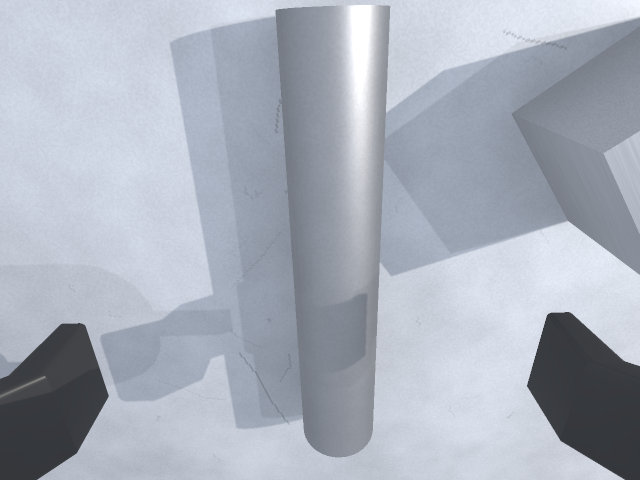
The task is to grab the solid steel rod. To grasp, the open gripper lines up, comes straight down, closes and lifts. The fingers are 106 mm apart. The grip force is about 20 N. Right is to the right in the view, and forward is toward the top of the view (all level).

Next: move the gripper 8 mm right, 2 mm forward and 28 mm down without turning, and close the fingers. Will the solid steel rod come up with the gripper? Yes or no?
No

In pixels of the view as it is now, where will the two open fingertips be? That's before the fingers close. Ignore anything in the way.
(167, 291) and (521, 283)

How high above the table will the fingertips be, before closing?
28 mm

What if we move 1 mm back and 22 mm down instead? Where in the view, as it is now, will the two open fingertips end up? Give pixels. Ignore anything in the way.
(133, 310) and (499, 302)

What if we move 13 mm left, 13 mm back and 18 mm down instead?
(92, 351) and (453, 343)
